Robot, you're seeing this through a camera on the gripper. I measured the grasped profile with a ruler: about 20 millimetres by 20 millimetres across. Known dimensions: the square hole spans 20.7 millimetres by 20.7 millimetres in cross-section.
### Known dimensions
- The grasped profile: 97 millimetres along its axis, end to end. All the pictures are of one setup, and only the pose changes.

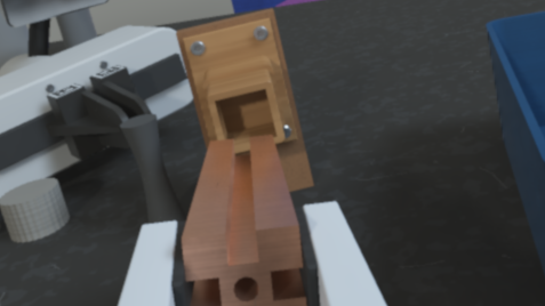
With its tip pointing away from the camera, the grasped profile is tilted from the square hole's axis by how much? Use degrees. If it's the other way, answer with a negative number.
10
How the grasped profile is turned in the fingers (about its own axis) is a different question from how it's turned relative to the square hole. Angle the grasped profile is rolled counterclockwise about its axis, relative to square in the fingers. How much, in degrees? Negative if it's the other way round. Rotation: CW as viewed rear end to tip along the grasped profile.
0
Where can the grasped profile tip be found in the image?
(244, 168)

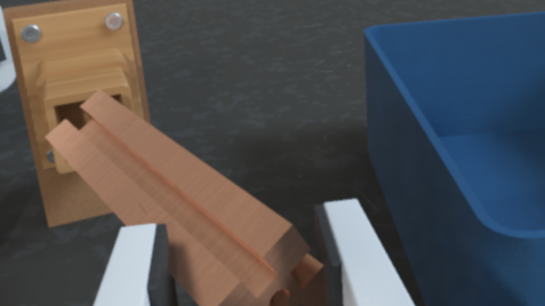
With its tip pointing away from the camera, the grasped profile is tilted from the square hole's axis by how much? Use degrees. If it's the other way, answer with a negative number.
0
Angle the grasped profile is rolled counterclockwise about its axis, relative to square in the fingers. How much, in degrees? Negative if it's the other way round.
29
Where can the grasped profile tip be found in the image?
(94, 135)

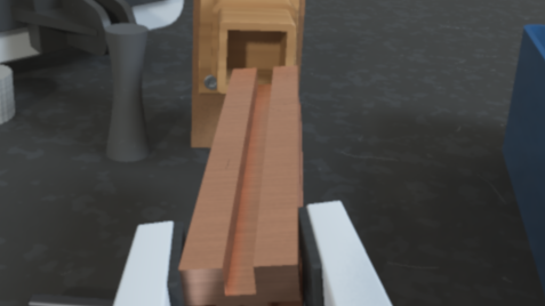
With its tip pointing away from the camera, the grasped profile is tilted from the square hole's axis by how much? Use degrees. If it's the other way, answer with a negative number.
0
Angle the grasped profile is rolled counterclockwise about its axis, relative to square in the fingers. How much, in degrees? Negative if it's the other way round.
0
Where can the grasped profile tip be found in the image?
(267, 97)

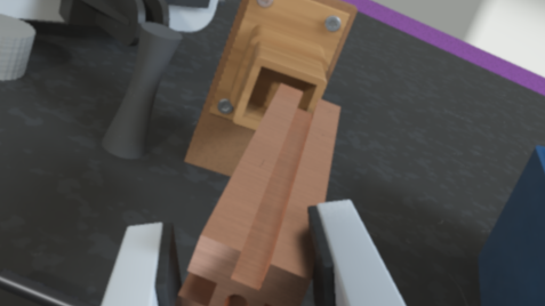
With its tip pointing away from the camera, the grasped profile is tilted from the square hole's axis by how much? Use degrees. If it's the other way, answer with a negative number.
4
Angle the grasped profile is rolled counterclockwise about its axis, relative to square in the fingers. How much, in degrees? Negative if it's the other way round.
-25
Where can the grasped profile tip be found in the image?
(299, 123)

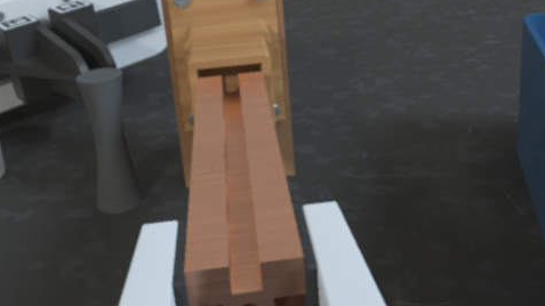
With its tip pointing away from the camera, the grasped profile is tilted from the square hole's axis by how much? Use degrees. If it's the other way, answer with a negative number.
0
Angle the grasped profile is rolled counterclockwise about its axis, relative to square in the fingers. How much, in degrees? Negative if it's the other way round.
0
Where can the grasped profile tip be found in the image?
(233, 104)

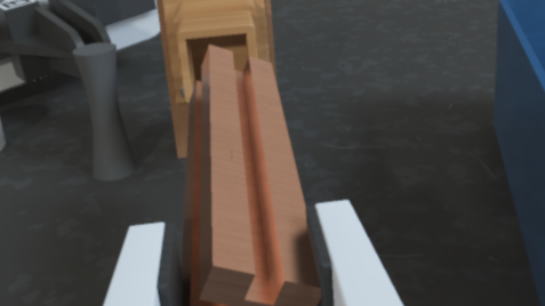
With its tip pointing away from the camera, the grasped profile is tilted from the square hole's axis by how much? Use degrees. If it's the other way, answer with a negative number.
-6
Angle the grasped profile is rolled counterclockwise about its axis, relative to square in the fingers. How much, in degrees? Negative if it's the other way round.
-24
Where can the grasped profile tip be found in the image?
(230, 82)

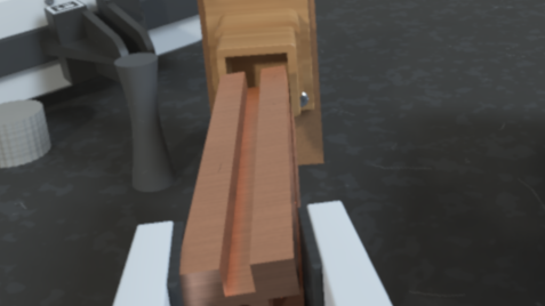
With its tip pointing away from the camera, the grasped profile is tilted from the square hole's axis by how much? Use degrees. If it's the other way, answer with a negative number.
0
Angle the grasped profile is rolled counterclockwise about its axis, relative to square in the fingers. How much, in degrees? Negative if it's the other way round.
5
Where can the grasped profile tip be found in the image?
(258, 99)
